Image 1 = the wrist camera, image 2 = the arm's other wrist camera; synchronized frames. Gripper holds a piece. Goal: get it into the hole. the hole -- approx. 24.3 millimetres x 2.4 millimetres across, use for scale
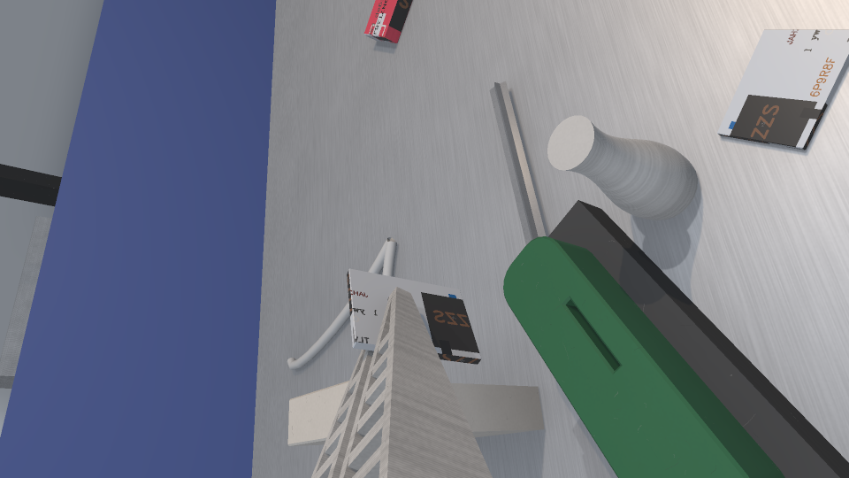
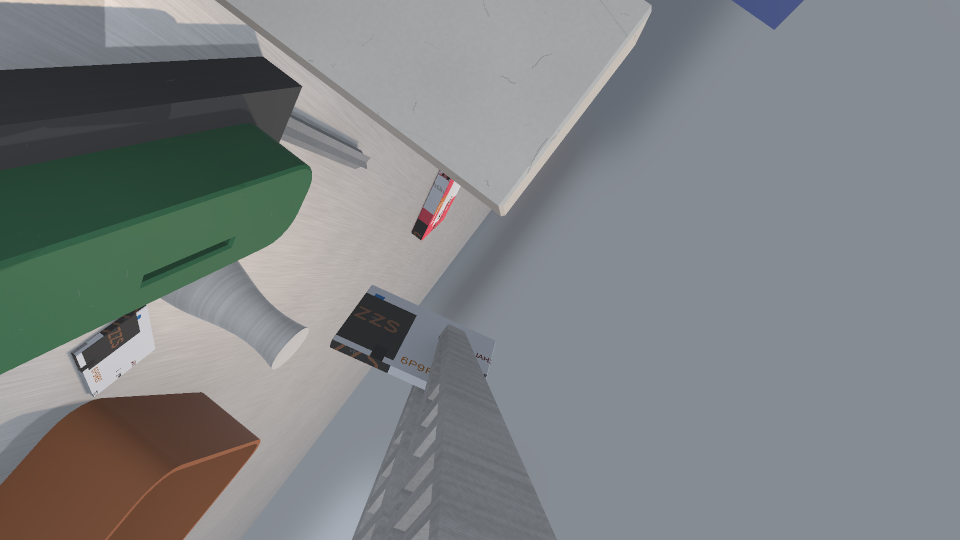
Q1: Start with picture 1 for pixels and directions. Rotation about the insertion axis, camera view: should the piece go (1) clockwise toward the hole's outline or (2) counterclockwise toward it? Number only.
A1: 2
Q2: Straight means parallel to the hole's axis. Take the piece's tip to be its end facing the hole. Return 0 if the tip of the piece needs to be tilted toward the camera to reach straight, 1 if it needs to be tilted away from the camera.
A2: 1
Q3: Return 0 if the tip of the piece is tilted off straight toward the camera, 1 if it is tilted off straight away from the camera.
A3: 0
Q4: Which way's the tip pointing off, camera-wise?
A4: Toward the camera.
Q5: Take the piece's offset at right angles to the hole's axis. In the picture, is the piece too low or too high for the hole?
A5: It's too low in the picture.
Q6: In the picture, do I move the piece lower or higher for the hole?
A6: Move it higher in the picture.
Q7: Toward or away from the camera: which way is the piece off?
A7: Away from the camera
